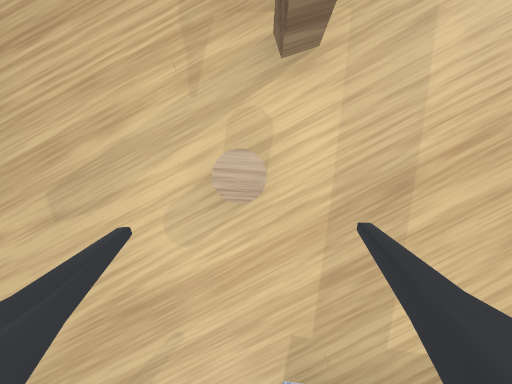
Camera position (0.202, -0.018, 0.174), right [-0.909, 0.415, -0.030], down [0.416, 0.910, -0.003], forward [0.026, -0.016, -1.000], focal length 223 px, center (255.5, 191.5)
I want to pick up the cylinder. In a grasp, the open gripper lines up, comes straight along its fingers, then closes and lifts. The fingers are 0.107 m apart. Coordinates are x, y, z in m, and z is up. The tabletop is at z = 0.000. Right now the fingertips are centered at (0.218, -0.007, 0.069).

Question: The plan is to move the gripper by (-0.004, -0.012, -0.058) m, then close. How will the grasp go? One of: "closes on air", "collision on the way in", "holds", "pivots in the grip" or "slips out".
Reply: slips out

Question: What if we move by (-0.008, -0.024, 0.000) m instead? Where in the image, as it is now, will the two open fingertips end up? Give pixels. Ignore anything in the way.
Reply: (127, 178) and (352, 172)

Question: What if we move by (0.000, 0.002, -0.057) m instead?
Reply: (178, 220) and (324, 217)
